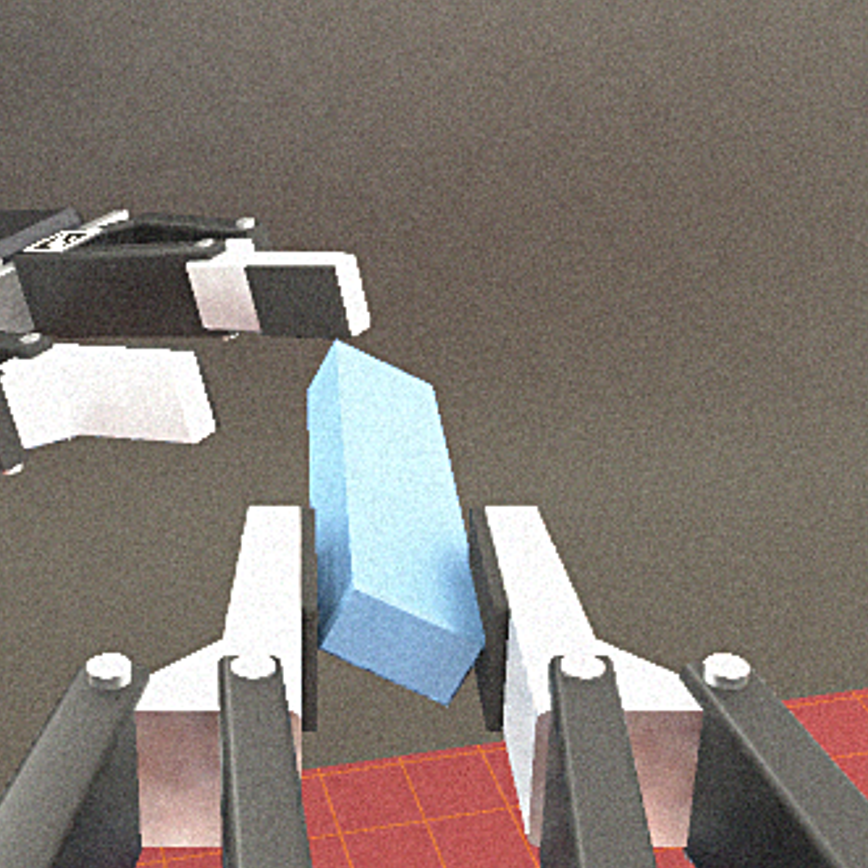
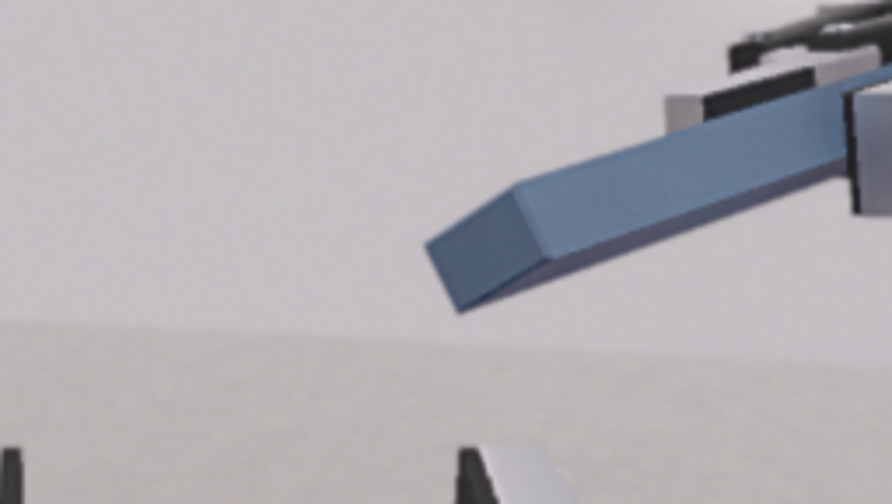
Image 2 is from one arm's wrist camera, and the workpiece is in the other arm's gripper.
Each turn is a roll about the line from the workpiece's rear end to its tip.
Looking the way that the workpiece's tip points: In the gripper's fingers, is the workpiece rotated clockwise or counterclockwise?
Clockwise

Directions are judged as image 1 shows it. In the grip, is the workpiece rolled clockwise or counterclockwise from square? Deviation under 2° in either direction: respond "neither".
Clockwise
